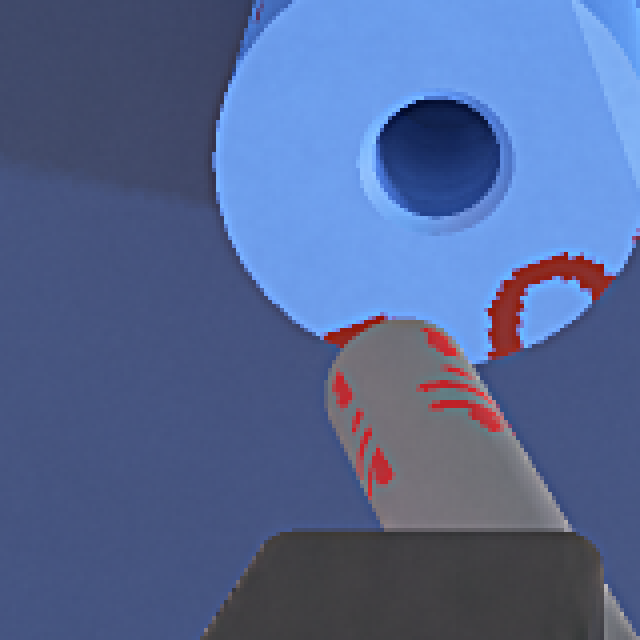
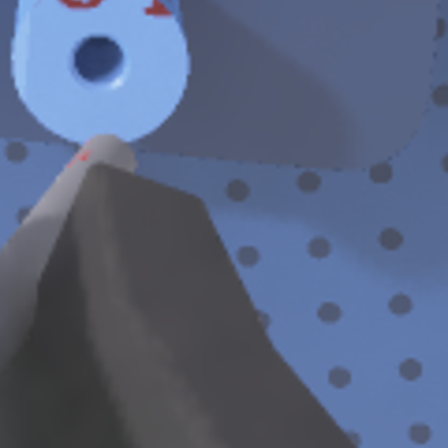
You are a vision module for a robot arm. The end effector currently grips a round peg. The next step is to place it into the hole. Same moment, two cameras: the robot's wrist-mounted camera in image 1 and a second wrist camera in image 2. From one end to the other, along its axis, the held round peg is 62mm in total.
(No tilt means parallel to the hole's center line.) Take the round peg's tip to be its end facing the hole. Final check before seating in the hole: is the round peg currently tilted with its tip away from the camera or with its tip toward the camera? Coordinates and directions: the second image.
It is tilted with its tip 7° away from the camera.

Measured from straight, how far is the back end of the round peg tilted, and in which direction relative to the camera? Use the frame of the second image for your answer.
7°, toward the camera

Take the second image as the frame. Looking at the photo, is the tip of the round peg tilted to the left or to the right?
To the right.
